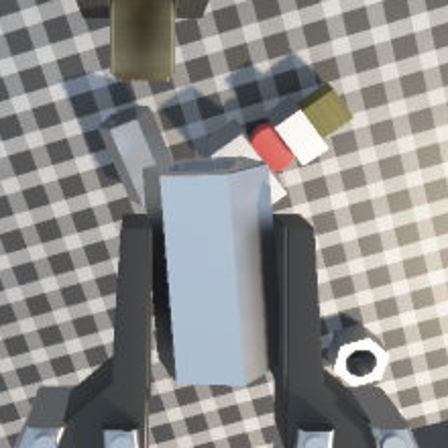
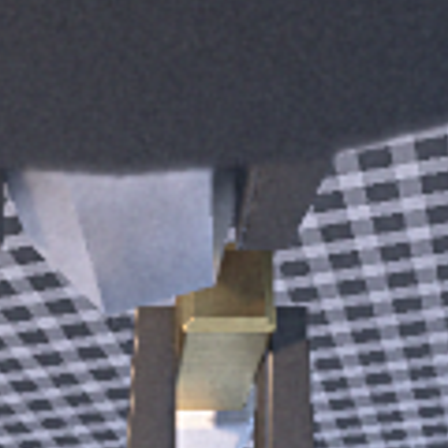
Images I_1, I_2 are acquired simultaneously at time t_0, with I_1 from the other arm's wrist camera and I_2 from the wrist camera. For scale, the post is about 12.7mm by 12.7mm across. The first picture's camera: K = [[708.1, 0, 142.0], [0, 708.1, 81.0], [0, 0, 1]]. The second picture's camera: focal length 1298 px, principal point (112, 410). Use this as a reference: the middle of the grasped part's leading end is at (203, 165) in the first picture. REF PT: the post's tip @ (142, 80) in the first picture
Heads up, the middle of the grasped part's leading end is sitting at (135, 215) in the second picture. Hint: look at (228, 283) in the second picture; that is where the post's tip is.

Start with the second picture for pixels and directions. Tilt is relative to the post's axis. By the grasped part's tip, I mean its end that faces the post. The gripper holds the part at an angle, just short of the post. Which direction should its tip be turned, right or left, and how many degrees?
Left, 4.7 degrees

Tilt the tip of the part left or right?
Left

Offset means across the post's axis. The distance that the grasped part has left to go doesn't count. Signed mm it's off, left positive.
13 mm

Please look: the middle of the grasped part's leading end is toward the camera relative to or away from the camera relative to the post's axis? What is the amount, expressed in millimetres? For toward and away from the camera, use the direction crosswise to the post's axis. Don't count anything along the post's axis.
Away, 1 mm

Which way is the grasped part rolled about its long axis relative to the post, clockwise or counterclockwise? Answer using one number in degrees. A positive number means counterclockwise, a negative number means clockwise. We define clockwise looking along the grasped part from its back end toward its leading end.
15.0

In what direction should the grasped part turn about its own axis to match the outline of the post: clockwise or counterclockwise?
Clockwise

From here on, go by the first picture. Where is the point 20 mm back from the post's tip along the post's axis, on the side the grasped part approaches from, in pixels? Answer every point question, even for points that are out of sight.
(142, 178)

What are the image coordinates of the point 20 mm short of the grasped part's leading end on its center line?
(211, 260)

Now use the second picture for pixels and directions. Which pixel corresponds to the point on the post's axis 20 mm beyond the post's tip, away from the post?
(242, 226)

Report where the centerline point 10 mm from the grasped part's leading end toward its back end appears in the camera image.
(129, 181)

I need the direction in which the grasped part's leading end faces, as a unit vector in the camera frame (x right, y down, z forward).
[0.09, 0.24, 0.97]

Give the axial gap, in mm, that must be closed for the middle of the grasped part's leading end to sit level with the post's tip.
18 mm

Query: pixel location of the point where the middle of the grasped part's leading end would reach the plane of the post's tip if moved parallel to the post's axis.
(133, 265)

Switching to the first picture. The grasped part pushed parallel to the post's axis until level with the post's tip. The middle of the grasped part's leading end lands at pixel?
(203, 80)

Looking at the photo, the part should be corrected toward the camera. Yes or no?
Yes

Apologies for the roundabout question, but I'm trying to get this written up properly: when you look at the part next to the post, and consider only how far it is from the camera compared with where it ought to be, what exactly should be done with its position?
Move it closer to the camera

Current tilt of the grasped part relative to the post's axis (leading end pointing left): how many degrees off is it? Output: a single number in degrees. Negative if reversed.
4.7
